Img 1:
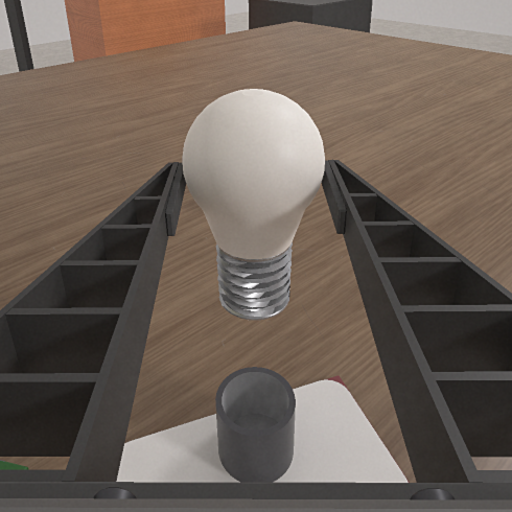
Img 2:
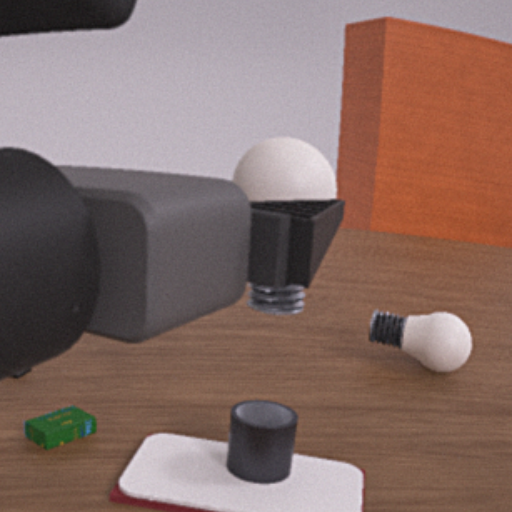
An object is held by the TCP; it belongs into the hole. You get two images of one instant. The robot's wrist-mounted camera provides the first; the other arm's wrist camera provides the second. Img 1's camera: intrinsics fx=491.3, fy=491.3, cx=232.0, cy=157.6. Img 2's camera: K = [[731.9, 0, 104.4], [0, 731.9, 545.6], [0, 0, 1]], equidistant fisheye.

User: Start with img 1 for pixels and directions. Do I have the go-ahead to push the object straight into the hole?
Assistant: Yes. It's lined up and straight, so guide it straight in.
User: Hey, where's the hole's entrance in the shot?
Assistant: (255, 399)
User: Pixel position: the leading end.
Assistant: (254, 296)
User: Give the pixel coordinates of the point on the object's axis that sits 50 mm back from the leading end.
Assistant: (253, 171)
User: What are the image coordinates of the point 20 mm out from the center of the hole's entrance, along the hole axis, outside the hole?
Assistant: (255, 362)
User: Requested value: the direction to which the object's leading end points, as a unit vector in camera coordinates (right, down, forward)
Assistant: [0.03, 0.91, 0.42]
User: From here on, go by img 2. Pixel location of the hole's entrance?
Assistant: (264, 413)
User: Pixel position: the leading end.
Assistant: (275, 307)
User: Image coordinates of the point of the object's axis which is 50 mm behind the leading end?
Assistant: (283, 197)
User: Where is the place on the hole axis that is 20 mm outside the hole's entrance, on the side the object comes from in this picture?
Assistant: (268, 374)
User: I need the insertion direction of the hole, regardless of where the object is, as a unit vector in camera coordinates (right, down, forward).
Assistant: [0.01, 0.82, 0.57]
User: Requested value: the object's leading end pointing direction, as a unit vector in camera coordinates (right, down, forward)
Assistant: [0.00, 0.82, 0.57]
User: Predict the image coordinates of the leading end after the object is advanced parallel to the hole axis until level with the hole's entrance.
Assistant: (264, 413)
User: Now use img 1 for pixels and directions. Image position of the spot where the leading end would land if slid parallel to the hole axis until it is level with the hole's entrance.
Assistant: (255, 398)
